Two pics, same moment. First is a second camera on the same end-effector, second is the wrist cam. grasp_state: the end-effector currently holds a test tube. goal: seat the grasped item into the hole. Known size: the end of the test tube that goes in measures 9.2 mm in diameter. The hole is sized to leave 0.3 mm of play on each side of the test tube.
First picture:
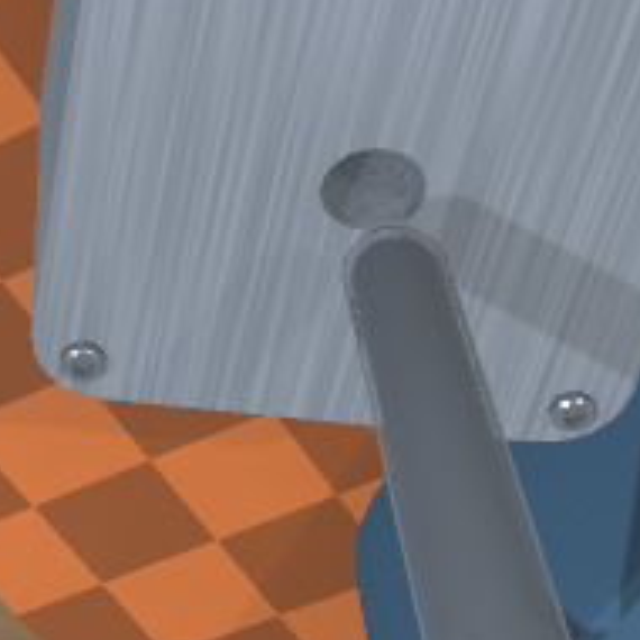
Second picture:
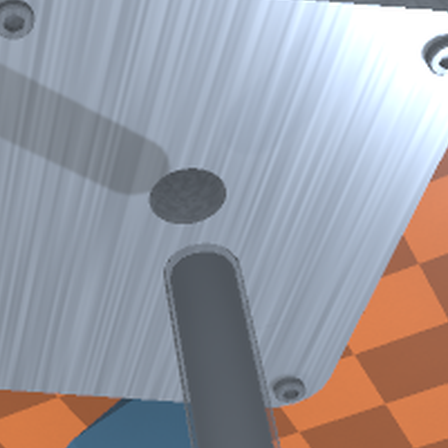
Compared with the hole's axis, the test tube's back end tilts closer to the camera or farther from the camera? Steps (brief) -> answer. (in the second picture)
Leading end at (200, 264)
20 mm back along its center line: (228, 411)
If it were straight, that would be at (229, 398)
The difference has a component of 13.7 px farther from the camera
At about 5.52 px/mm, that's 13.7 / 5.52 = 2.5 mm
Its back end leans asin(2.5 / 20) = 7° that way, so its leading end points closer to the camera
Answer: Farther
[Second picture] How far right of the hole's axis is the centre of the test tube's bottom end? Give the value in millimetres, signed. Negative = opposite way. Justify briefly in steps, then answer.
Leading end at (200, 264), hole at (187, 196)
Gap along the axis ≈ 11.2 mm
Pushed straight in, it lands at (187, 201)
Its miss has a component of 1.5 px left
Scale that way ≈ 7.89 px/mm
Offset = 1.5 / 7.89 = 0.2 mm
Answer: -0.2
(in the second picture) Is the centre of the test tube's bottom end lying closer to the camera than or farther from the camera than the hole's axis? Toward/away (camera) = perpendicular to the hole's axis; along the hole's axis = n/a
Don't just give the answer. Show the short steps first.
The second picture: leading end at (200, 264), hole at (187, 196)
The first picture: leading end at (393, 265), hole at (373, 190)
Let g be the gap along the axis, d the offset away from the second picture's camera, and s the offset to the right in the second picture
s ≈ -0.2 mm
In the second picture it looks 8.3 mm out along the axis: 0.69 g + 0.72 d = 8.3
In the first picture it looks 6.7 mm out along the axis: 0.65 g - 0.76 d - 0.01 s = 6.7
Solving: g = 11.2 mm, d = 0.8 mm
Answer: Farther
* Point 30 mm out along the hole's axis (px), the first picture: (431, 436)
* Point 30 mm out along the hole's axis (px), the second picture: (228, 385)
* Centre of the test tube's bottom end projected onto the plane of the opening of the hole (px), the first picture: (373, 183)
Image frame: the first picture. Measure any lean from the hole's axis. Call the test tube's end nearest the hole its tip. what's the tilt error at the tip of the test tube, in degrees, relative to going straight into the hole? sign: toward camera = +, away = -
-7°
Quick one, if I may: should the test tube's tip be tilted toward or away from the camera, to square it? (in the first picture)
Toward
